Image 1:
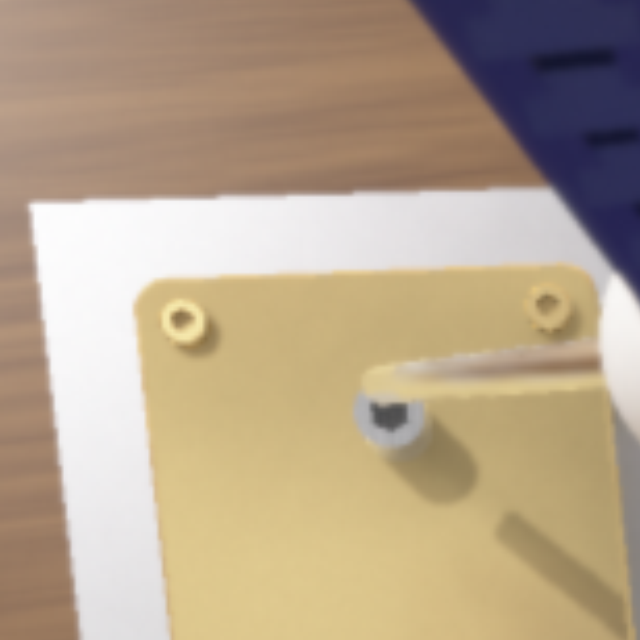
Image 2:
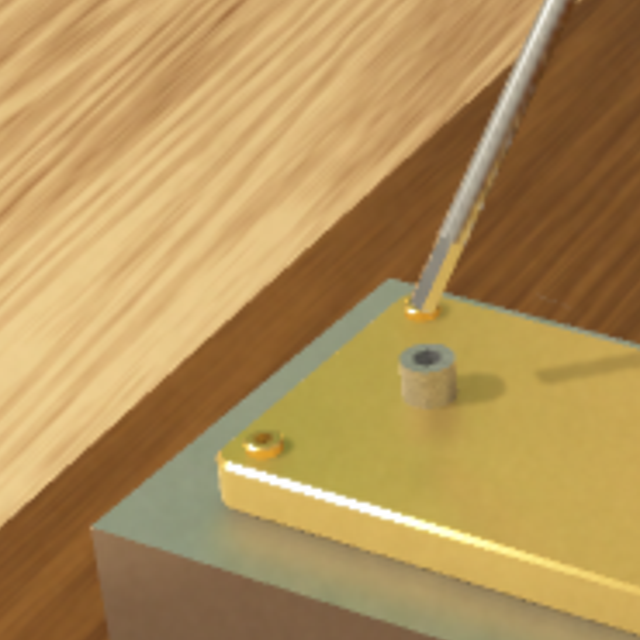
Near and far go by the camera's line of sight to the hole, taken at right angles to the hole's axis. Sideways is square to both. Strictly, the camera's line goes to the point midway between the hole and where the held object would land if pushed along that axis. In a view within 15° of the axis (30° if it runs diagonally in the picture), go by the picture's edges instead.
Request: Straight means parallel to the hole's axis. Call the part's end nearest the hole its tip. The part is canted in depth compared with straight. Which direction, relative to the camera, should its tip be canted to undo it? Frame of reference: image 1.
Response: Toward the camera
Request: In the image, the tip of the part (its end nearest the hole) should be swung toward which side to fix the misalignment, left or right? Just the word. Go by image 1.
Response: right
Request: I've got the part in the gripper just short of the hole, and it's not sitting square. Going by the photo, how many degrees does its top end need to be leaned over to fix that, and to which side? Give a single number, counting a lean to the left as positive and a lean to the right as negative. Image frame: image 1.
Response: 17°
